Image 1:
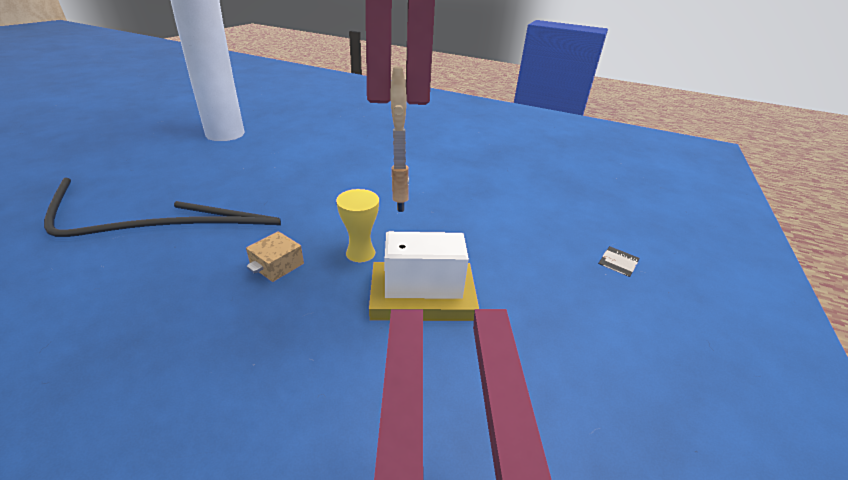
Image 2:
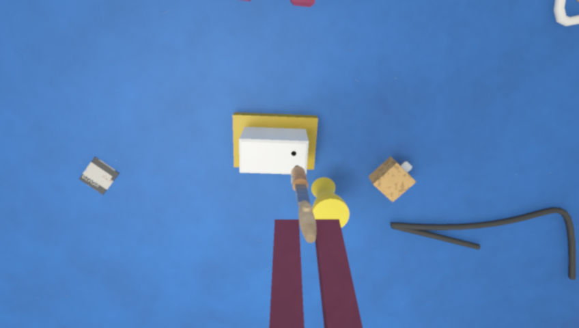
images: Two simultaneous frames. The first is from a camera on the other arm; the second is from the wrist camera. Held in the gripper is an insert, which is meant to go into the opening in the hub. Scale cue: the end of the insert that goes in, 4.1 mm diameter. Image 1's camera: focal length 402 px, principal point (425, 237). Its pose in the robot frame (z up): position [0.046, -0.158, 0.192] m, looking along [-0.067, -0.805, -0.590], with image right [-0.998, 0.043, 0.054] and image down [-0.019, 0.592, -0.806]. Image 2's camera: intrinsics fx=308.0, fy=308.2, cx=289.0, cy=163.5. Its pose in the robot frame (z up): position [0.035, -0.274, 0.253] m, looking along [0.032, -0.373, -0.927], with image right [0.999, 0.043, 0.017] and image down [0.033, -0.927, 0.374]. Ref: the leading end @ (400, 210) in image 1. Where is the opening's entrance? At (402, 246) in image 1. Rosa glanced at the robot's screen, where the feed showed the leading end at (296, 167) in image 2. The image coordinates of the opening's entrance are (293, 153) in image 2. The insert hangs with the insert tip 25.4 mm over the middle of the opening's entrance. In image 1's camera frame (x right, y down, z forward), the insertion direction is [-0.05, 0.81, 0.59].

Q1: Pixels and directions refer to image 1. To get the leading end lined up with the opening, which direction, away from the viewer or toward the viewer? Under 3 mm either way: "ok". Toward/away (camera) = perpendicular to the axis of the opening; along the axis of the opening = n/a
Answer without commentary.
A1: ok

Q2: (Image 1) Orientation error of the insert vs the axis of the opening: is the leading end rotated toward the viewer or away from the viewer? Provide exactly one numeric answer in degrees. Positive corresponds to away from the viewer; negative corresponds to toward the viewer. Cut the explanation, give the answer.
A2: 0.0

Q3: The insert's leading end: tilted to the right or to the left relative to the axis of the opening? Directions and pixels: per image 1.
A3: right

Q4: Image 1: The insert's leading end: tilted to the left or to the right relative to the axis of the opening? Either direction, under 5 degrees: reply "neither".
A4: neither
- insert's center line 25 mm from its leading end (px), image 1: (400, 170)
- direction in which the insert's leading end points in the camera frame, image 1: [-0.02, 0.81, 0.59]
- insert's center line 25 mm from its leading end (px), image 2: (300, 184)
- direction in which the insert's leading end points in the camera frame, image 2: [-0.05, -0.37, 0.93]
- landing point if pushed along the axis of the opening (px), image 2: (295, 154)
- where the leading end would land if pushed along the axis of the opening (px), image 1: (400, 246)
